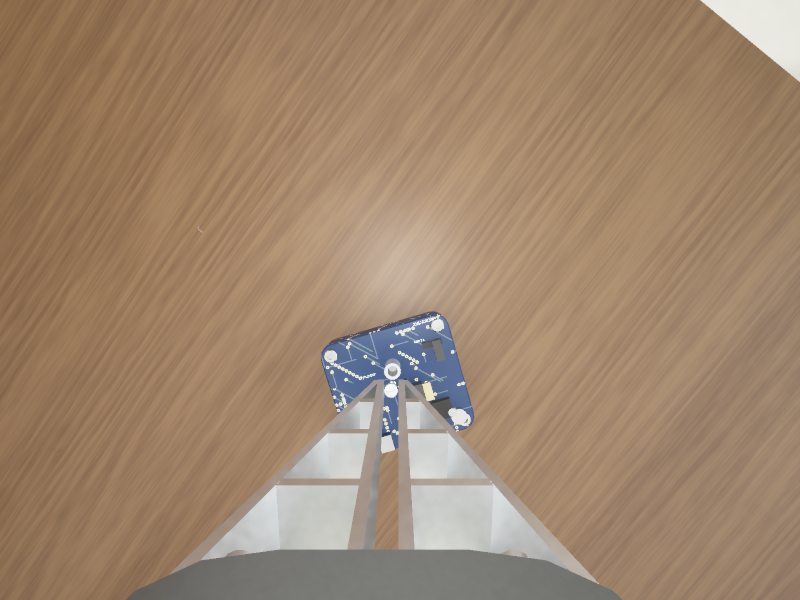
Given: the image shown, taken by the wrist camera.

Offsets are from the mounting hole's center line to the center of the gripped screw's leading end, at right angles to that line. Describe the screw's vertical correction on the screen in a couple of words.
Move it up
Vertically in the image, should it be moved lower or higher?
Higher
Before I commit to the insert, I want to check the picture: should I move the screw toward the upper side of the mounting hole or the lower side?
Move it toward the upper side in the picture.
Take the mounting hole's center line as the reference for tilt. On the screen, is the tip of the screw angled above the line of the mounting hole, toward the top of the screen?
No
